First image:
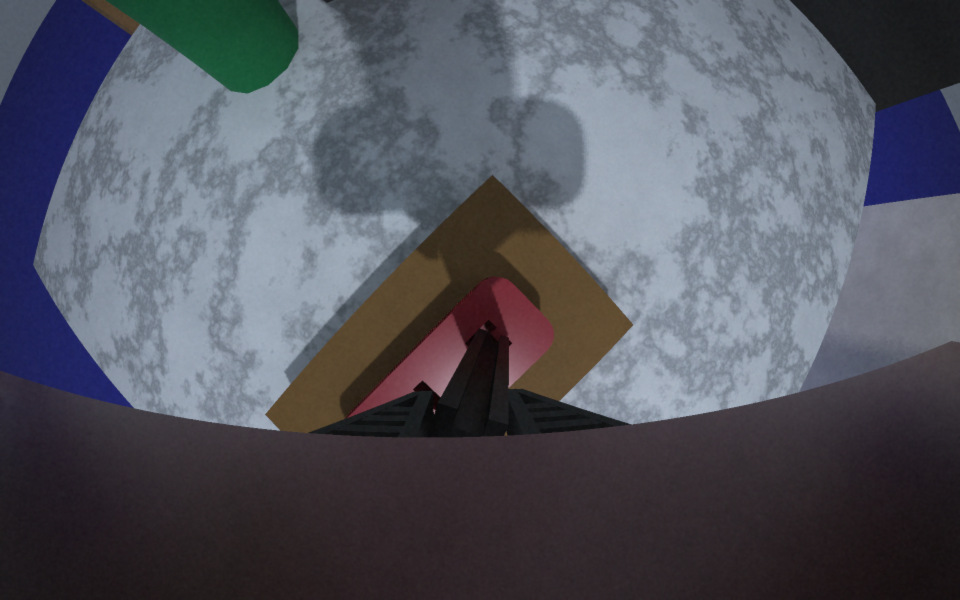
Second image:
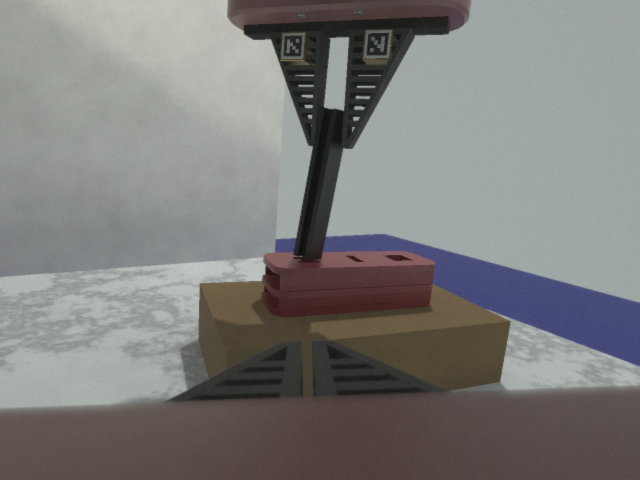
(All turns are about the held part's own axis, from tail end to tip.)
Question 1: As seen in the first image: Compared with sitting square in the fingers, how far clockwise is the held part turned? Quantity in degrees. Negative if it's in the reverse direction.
18
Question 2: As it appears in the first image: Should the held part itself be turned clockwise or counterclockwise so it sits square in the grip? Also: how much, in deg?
18° counterclockwise
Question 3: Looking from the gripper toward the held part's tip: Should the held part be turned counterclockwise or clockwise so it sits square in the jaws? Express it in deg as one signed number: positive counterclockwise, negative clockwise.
18
